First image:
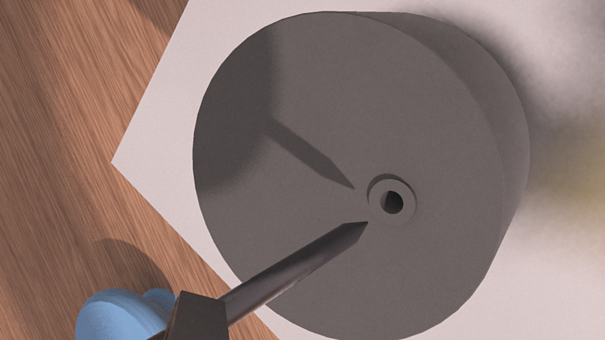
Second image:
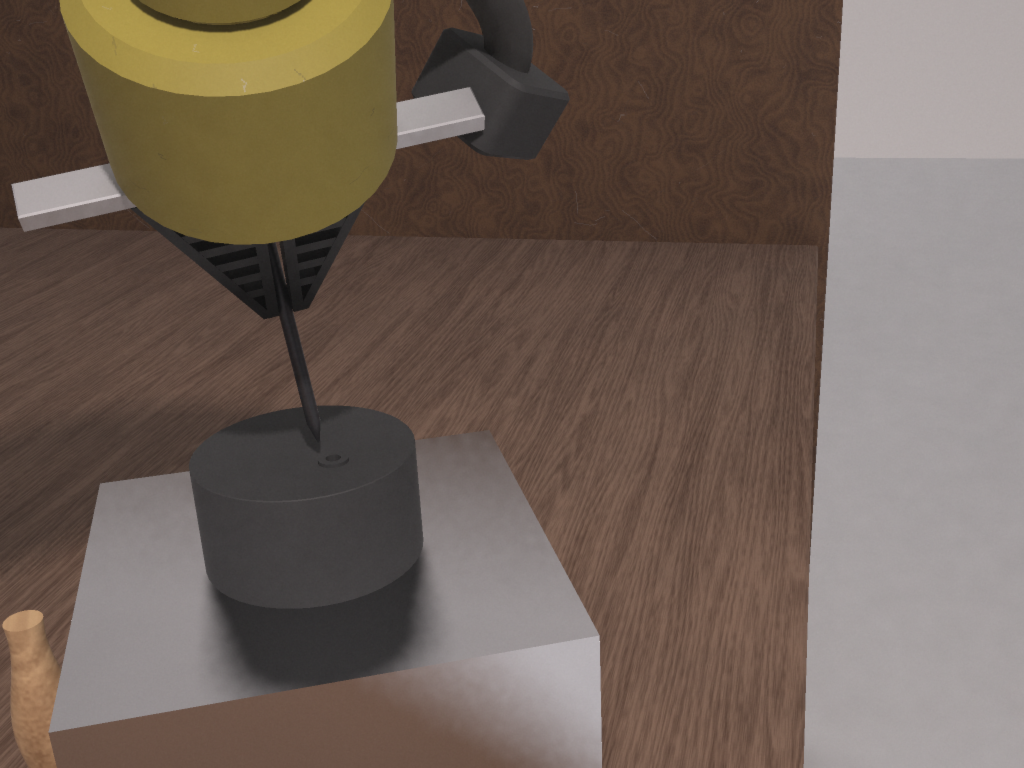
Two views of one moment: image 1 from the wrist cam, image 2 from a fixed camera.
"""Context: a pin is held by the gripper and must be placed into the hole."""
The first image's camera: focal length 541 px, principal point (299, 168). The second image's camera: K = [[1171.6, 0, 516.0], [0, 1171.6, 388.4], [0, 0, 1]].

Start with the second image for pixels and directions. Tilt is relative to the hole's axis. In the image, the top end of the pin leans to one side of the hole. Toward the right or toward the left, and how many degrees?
Toward the left, 7.1°

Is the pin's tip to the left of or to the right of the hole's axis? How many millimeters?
4 mm left

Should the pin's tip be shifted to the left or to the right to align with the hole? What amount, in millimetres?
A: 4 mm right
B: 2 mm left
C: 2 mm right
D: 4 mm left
A

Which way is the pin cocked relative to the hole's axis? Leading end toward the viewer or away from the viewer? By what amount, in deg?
5.9° toward

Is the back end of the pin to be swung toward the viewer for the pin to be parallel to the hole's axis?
yes
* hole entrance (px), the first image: (391, 202)
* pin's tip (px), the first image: (366, 222)
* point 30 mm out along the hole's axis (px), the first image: (327, 258)
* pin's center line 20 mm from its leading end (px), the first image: (306, 260)
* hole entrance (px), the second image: (333, 457)
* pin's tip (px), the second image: (318, 441)
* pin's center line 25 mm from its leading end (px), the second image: (300, 369)
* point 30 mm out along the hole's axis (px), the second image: (323, 372)
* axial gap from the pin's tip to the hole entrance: 6 mm
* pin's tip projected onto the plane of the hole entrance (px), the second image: (320, 458)
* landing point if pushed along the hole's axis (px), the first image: (377, 213)

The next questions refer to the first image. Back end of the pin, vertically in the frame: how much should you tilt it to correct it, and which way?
2.0°, up

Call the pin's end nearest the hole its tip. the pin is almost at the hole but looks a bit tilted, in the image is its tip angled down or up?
its tip is angled up.
